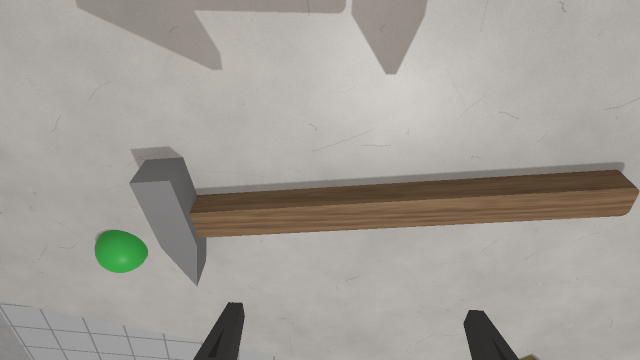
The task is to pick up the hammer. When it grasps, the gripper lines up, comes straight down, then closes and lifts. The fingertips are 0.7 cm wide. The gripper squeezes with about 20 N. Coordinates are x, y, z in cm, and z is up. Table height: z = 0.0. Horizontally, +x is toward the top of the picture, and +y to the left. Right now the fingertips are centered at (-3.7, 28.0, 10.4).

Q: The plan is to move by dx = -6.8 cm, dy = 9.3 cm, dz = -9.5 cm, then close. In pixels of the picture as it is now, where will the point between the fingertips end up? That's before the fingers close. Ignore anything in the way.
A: (190, 238)

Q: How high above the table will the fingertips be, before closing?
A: 0.9 cm

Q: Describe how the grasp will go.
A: It's held firmly, and lifts cleanly.
